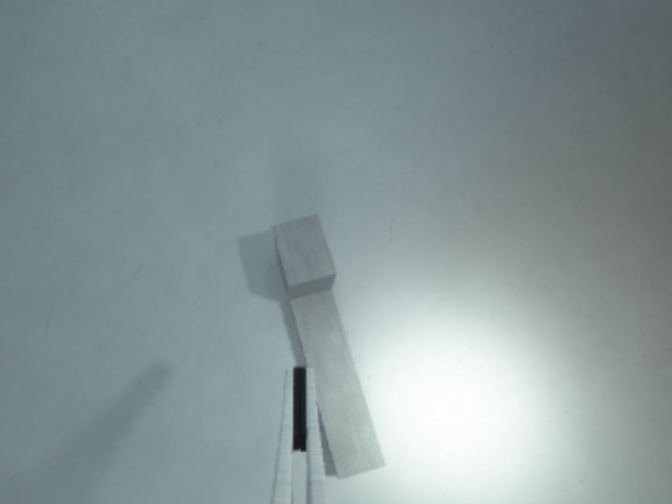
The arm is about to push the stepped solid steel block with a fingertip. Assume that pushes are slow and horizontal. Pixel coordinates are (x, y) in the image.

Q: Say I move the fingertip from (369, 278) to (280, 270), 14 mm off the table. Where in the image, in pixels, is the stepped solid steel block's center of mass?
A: (316, 313)

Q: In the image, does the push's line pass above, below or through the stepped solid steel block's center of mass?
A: Above it

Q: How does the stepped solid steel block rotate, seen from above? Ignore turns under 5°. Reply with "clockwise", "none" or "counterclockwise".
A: counterclockwise
